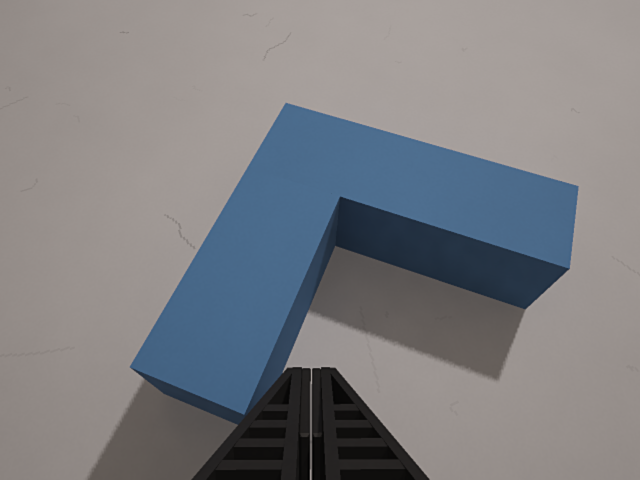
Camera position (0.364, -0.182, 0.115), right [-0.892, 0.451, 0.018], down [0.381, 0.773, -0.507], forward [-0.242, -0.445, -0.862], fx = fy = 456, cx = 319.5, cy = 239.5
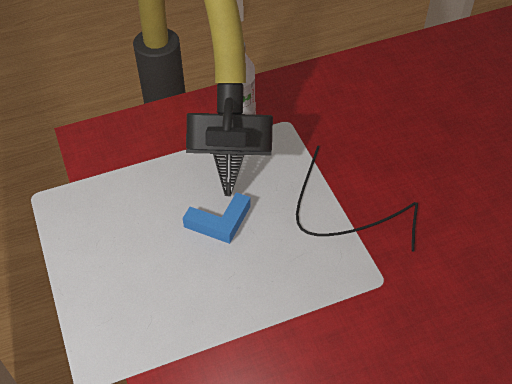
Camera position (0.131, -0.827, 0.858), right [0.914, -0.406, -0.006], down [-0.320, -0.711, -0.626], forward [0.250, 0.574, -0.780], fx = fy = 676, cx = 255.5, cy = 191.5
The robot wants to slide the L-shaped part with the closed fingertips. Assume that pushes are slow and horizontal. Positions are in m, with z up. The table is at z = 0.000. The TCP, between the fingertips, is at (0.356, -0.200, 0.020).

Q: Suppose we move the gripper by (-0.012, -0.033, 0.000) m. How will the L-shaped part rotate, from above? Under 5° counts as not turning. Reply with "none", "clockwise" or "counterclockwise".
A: clockwise

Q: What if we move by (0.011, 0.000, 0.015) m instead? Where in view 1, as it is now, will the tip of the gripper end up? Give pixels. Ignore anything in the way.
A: (253, 406)

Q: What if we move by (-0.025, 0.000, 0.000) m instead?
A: (417, 338)
